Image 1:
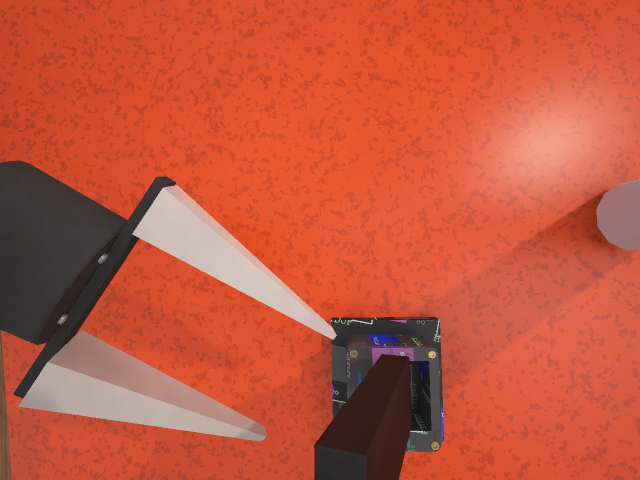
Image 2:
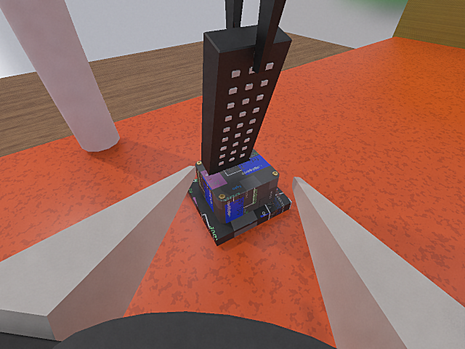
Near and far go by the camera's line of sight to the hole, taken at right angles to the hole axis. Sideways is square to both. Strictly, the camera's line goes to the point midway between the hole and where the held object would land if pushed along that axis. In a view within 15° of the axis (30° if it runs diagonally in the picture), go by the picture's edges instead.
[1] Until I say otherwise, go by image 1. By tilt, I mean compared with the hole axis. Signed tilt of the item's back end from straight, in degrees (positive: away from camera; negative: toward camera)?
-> -8°
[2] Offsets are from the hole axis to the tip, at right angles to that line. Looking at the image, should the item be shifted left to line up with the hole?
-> No
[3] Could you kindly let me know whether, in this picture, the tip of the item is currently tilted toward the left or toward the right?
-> The tip is tilted toward the right.
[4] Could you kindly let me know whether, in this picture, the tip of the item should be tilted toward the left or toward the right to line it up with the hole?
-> The tip should be tilted toward the left.
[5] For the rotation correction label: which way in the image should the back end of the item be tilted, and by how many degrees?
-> Right, 16°
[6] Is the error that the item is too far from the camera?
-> No
